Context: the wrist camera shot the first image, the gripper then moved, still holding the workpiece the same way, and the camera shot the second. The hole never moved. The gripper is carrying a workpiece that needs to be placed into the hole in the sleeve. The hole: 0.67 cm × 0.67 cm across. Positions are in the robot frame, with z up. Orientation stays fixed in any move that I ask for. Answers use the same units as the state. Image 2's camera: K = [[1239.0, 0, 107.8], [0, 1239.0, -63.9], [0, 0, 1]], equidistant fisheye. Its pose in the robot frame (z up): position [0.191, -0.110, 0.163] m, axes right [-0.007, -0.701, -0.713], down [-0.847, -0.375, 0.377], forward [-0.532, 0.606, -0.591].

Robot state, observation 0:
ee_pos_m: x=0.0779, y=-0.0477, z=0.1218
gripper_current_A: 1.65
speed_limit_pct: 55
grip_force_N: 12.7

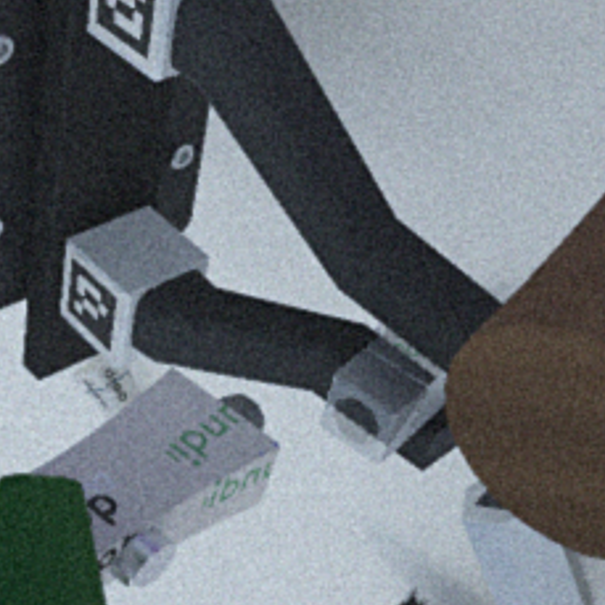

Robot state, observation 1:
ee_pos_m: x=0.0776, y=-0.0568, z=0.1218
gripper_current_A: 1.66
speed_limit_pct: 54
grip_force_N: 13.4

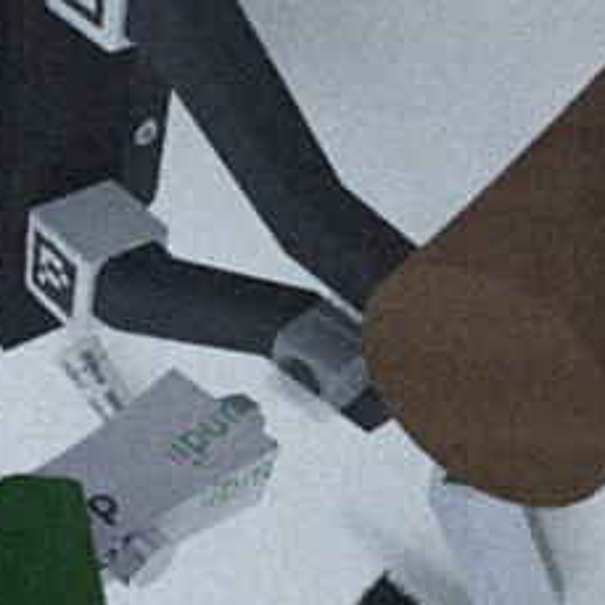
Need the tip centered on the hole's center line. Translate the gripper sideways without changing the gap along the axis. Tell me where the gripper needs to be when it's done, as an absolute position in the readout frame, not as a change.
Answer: x=0.0759, y=-0.0566, z=0.1221
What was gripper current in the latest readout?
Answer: 1.66 A
